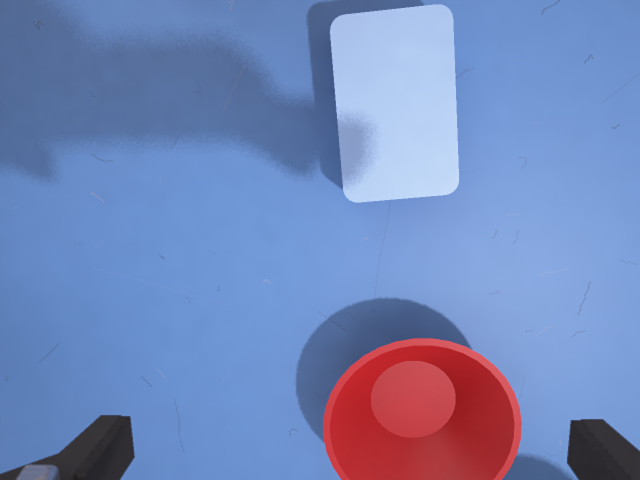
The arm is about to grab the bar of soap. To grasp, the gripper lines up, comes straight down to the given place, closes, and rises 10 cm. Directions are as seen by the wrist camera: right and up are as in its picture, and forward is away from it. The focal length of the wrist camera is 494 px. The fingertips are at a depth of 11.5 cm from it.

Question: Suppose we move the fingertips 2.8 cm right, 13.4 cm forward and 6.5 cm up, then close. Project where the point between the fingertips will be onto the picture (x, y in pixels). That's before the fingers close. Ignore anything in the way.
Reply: [388, 202]

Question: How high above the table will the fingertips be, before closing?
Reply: 0.7 cm

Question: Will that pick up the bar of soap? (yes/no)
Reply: no

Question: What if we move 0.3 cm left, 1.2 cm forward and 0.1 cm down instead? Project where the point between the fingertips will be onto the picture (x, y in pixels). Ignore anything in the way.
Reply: [330, 422]
